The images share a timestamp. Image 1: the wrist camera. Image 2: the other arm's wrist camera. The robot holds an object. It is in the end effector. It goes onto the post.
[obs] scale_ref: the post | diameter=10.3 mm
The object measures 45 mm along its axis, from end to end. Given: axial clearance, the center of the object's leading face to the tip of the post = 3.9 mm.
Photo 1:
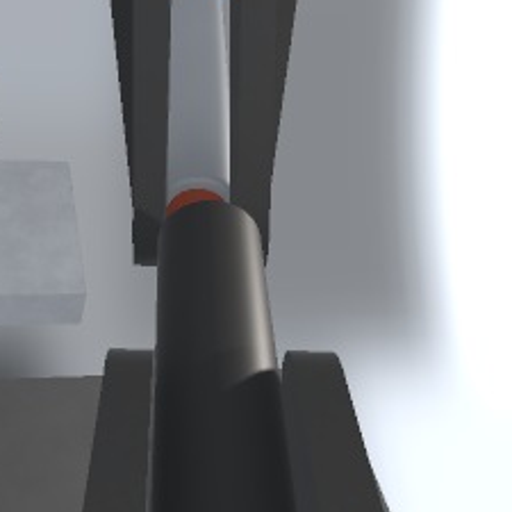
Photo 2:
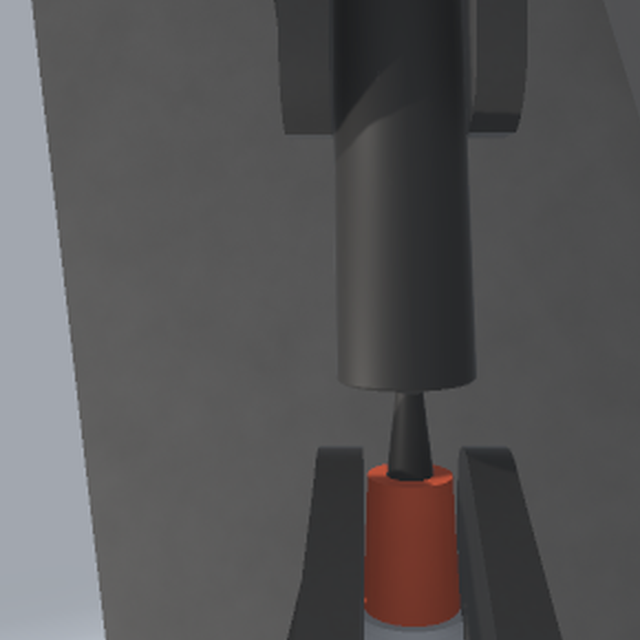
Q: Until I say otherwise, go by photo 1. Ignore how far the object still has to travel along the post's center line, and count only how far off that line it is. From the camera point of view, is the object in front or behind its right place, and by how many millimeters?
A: In front, 15 mm
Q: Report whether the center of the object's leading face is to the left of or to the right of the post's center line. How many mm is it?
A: 2 mm right
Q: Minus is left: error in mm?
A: 2 mm
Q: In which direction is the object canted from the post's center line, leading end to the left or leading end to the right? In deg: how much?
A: 1 deg left
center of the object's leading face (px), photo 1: [209, 241]
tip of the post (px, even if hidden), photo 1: [199, 311]
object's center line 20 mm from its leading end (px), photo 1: [216, 364]
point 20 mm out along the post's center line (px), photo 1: [201, 434]
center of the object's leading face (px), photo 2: [406, 379]
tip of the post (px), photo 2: [409, 391]
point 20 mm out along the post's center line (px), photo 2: [407, 208]
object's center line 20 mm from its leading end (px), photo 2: [401, 166]
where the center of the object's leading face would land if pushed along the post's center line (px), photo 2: [406, 423]
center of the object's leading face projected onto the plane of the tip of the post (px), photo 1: [208, 221]
